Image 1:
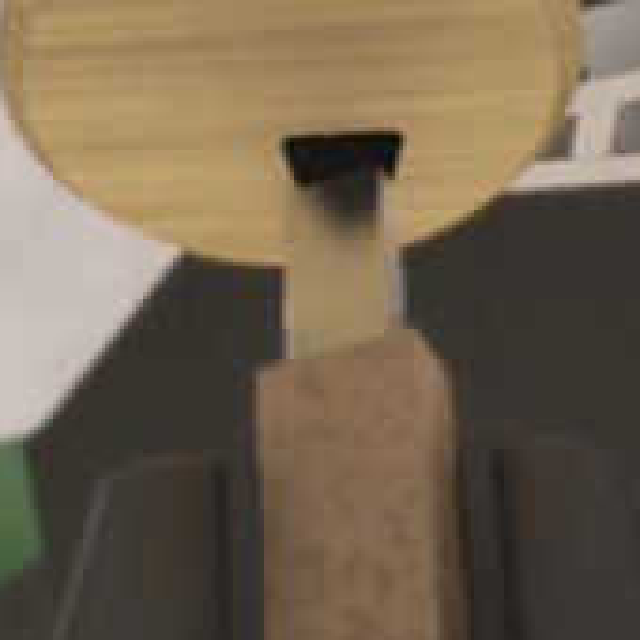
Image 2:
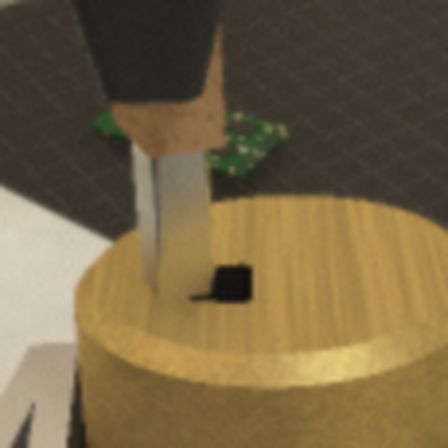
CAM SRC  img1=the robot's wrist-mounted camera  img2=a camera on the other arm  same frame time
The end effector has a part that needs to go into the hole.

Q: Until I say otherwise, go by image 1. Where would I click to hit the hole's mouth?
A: x=343, y=160

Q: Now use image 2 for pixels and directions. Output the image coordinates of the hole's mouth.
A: x=219, y=283

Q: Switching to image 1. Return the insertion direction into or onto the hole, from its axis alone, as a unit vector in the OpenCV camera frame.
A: [-0.04, -0.87, 0.50]

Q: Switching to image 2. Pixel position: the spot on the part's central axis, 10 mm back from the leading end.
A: x=169, y=169

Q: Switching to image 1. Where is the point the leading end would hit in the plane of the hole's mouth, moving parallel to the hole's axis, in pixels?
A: x=343, y=196

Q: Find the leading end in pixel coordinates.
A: x=343, y=197

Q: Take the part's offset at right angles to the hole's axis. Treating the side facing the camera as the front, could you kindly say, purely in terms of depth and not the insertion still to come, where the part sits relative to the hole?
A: Behind it

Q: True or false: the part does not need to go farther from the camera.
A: True

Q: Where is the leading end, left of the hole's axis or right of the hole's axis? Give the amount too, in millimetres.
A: left, 0.1 mm

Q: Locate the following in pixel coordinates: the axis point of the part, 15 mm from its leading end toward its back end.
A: x=355, y=400

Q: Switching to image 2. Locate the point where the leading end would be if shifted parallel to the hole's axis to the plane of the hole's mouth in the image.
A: x=177, y=284

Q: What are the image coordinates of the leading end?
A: x=177, y=282

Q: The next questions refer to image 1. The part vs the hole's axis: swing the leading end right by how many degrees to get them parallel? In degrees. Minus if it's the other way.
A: 0

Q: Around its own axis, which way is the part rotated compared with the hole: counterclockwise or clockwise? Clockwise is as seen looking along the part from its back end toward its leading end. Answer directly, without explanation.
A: counterclockwise
